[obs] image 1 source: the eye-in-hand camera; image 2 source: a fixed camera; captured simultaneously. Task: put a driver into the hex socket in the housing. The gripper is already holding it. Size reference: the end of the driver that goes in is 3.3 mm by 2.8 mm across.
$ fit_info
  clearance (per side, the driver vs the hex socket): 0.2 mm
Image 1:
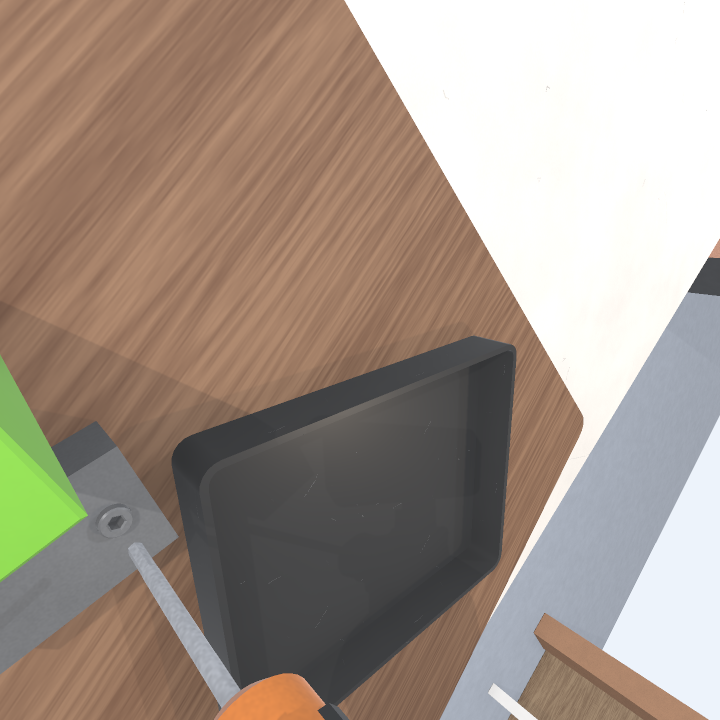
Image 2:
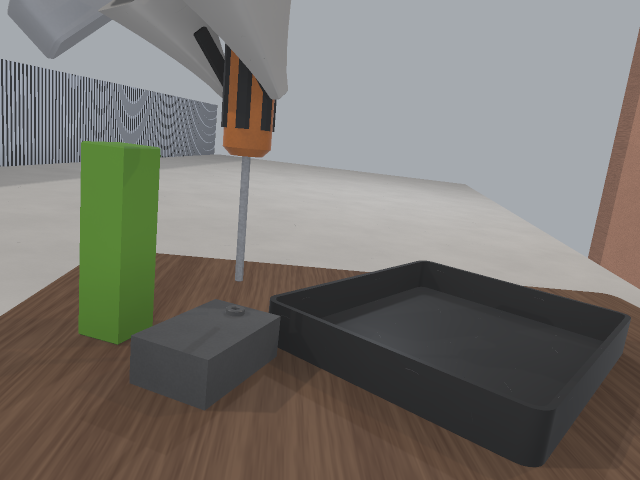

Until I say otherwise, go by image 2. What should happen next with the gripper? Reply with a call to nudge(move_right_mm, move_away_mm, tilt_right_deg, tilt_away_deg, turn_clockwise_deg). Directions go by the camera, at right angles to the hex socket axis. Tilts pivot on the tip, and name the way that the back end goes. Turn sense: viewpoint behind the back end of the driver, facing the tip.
nudge(-0.4, -0.3, 1, -1, -21)

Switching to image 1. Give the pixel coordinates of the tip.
[135, 548]

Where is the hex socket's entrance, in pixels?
[116, 523]

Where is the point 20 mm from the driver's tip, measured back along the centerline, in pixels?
[168, 601]

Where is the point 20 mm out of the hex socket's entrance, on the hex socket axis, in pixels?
[145, 570]

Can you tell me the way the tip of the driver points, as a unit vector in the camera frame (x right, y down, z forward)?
[-0.65, -0.21, 0.73]

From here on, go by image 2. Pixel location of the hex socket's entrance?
[235, 307]

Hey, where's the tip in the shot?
[238, 280]

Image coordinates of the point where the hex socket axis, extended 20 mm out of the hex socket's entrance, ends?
[239, 260]

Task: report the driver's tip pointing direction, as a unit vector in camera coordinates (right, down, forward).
[-0.09, 0.98, 0.19]

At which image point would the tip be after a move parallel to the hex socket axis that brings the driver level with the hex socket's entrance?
[236, 307]

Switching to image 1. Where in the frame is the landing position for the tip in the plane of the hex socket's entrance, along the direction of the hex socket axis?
[119, 522]

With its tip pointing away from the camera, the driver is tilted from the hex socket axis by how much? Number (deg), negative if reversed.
1.4
